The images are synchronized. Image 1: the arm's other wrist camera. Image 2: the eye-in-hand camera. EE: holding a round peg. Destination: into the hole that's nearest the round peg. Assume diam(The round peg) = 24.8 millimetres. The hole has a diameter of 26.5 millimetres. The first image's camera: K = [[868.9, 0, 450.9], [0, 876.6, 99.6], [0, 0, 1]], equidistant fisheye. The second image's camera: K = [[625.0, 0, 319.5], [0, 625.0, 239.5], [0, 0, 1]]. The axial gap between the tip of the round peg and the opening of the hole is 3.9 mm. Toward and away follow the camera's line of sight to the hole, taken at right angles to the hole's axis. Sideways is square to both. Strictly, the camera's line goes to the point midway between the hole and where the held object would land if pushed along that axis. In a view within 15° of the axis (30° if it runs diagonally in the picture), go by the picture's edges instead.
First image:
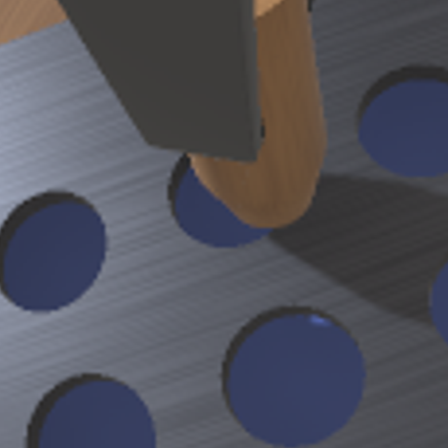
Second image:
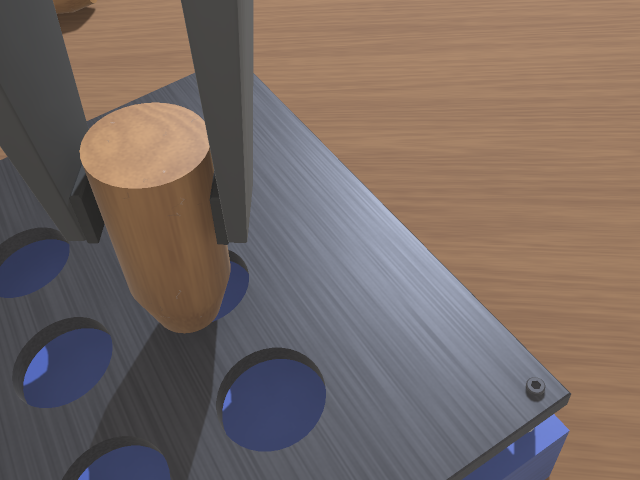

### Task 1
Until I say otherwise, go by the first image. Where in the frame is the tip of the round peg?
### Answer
(270, 191)
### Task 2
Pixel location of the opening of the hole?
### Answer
(231, 185)
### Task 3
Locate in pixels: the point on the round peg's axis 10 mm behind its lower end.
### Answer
(262, 160)
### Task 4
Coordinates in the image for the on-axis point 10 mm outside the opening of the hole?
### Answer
(219, 162)
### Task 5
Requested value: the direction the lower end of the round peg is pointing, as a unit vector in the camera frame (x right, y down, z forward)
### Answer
[-0.02, 0.64, 0.77]
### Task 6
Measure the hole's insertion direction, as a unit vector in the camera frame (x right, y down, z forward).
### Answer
[0.00, 0.53, 0.85]
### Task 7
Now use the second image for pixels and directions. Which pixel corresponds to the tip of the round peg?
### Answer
(188, 305)
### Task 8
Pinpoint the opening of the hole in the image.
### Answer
(202, 284)
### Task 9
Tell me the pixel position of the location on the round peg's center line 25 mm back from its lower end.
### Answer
(172, 245)
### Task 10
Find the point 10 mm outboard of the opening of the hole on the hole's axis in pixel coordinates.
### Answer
(191, 262)
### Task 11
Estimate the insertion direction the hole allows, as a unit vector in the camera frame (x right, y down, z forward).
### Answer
[0.13, 0.63, 0.76]
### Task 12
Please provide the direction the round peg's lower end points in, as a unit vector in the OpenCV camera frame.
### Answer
[-0.02, 0.64, 0.77]
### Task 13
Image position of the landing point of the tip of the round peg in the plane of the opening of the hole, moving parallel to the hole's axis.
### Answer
(192, 313)
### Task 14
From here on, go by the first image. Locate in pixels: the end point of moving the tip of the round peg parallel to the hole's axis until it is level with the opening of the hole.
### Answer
(274, 199)
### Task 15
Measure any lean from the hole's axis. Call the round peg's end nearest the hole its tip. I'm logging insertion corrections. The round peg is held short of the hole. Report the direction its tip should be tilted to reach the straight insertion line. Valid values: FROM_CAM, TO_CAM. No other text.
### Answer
FROM_CAM
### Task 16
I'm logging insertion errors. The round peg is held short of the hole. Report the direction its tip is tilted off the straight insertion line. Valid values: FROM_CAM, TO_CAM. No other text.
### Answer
TO_CAM
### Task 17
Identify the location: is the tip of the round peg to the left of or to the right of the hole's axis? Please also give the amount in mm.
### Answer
6.6 mm right
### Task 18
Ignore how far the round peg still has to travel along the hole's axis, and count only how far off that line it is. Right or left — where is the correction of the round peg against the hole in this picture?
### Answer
Left
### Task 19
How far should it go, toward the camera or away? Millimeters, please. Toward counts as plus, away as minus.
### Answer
-7.0 mm
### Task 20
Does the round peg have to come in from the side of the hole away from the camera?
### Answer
No
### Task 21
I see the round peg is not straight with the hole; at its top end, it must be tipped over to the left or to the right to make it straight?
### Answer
It must be tipped to the left.
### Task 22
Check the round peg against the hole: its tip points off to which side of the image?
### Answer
Left
